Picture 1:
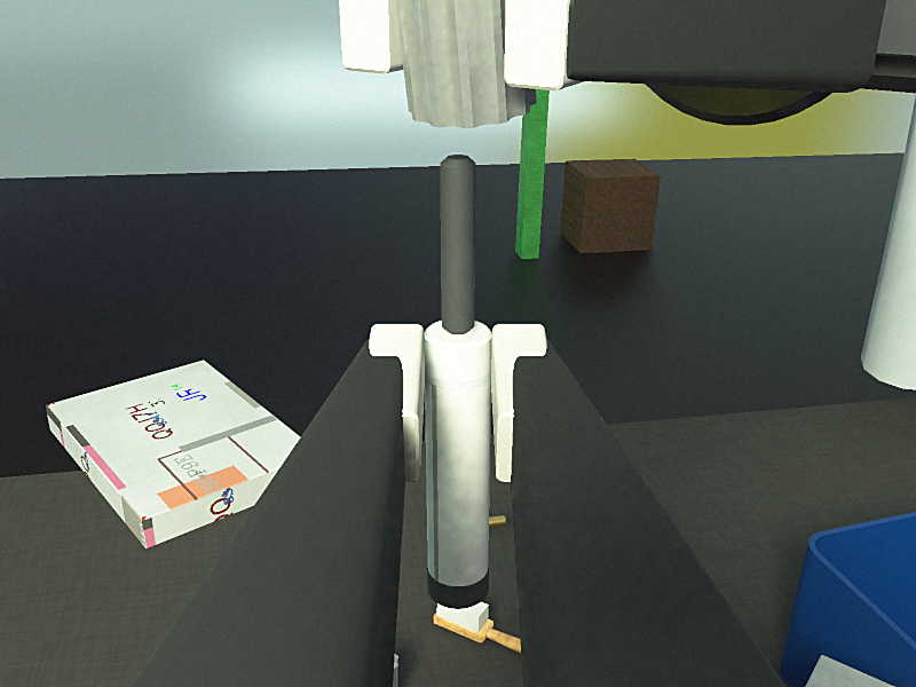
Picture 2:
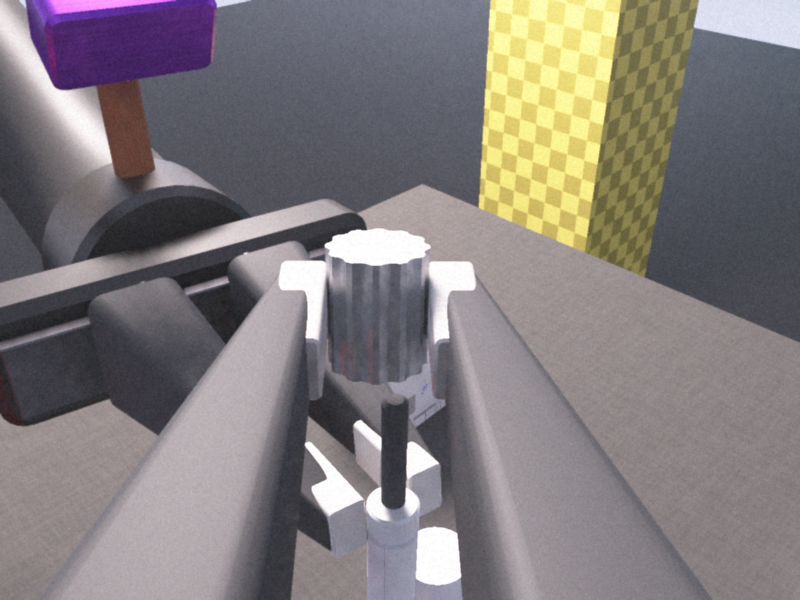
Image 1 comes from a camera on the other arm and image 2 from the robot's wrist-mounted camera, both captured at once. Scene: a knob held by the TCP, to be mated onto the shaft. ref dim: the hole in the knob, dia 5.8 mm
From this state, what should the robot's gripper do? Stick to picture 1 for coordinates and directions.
Swing the knob's tail end 5 degrees right and 8 degrees away from the camera, pivoting on its leading end. Shift the knob 2.1 mm left and 3.1 mm away from the camera. Then guide it straight on.
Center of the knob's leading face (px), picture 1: [472, 105]
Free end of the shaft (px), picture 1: [457, 157]
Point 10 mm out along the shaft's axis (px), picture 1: [457, 89]
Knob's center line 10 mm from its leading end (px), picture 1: [466, 35]
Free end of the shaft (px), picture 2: [395, 399]
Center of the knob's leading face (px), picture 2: [377, 360]
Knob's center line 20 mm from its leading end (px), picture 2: [377, 261]
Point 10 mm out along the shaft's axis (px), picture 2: [396, 357]
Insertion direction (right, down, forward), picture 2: [-0.02, 0.84, 0.55]
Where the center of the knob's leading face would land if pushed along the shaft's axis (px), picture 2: [377, 393]
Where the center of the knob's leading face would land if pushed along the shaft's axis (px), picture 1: [471, 162]
